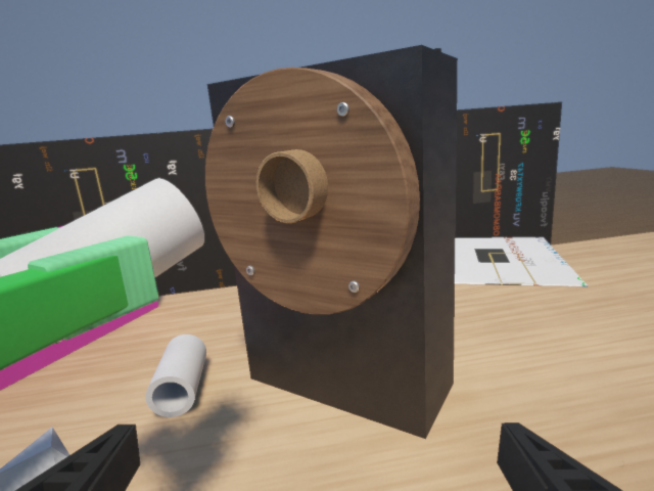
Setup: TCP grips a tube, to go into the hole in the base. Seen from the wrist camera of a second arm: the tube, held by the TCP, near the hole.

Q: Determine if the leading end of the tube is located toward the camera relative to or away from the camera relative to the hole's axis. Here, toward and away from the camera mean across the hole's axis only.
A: away

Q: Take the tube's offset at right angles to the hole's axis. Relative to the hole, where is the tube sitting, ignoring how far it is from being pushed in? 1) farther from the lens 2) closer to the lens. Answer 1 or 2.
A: 1

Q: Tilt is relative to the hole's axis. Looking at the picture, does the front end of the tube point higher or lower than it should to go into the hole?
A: higher

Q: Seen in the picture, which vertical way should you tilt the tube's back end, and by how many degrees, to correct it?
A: Up, 15°

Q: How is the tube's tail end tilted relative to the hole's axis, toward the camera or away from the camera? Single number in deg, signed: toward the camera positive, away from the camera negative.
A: -13

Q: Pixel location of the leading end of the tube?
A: (177, 214)

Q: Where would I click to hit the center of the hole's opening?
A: (282, 188)

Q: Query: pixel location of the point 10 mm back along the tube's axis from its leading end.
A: (150, 230)

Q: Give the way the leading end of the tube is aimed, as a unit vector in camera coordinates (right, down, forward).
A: [0.61, -0.53, 0.58]

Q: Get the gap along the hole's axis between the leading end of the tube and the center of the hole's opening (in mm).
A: 46.0 mm

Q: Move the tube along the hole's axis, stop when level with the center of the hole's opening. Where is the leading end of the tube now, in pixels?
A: (270, 190)
